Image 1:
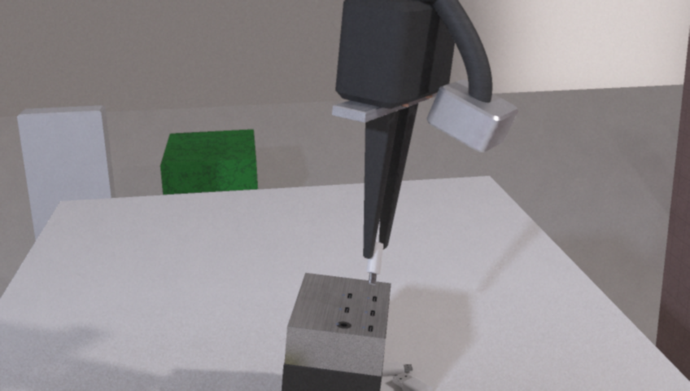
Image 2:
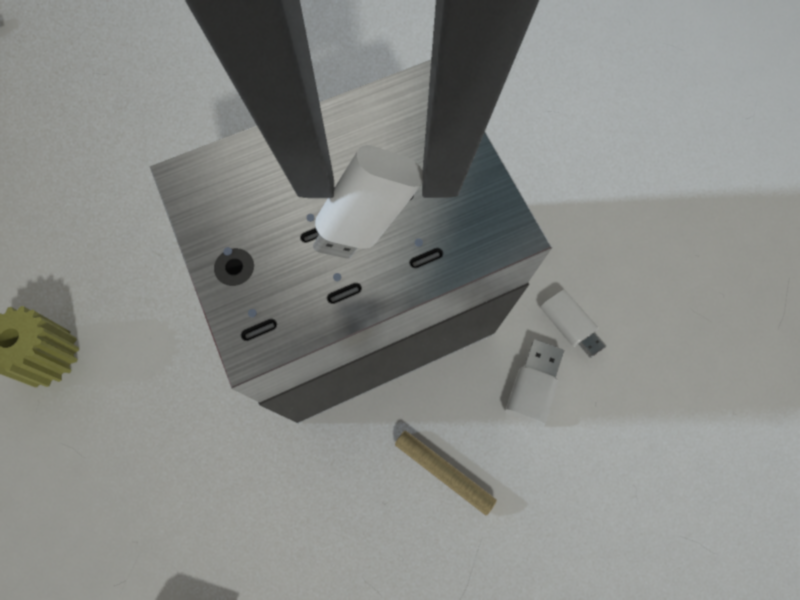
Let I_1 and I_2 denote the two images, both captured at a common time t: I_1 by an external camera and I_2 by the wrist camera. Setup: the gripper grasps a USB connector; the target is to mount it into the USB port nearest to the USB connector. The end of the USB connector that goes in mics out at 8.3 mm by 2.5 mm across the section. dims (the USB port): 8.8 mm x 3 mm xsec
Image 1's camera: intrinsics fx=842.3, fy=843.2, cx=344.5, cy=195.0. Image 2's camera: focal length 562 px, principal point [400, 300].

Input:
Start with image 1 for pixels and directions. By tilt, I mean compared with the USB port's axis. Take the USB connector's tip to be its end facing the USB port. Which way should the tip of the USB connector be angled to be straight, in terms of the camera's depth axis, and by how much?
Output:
Away from the camera, 30°

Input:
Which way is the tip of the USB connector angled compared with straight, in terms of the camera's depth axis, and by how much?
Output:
Toward the camera, 30°

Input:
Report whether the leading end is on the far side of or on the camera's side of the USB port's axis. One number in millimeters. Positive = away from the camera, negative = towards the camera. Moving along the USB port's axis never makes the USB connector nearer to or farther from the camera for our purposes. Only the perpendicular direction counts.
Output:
+0.4

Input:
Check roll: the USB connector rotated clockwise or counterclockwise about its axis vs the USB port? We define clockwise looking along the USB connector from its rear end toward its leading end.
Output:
clockwise

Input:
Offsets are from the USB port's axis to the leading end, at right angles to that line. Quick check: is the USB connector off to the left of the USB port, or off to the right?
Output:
It's off to the left.

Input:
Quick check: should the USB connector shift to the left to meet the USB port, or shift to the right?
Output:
It should shift to the right.
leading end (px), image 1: [372, 284]
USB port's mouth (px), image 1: [372, 313]
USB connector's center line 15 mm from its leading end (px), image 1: [374, 261]
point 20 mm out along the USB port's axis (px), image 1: [375, 285]
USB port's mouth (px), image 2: [344, 293]
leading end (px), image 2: [332, 251]
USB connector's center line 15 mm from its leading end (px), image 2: [362, 207]
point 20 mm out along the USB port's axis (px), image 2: [335, 263]
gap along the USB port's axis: 20.4 mm
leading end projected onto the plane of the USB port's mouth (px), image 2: [341, 283]
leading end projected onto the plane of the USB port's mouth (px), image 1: [368, 312]

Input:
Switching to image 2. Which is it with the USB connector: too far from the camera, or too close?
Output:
Too far from the camera, 2.6 mm.

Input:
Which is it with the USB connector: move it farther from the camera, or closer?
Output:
Move it closer to the camera, 2.6 mm.

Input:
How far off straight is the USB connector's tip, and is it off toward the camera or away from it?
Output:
5°, toward the camera

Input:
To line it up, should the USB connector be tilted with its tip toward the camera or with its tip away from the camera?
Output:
Tilt it 5° with its tip away from the camera.
